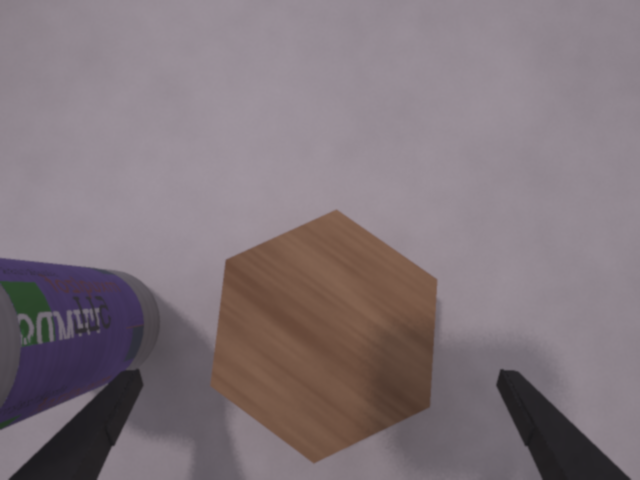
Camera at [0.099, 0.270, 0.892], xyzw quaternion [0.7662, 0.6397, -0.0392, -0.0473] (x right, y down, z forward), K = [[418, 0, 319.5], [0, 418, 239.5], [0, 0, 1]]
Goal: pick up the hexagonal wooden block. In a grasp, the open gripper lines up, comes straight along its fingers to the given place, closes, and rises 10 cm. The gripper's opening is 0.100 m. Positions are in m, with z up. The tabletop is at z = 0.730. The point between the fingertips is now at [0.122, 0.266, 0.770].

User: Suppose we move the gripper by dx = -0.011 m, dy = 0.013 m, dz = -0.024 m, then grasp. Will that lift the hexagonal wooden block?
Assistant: Yes.

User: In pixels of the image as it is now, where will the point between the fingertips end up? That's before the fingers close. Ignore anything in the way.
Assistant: [351, 323]
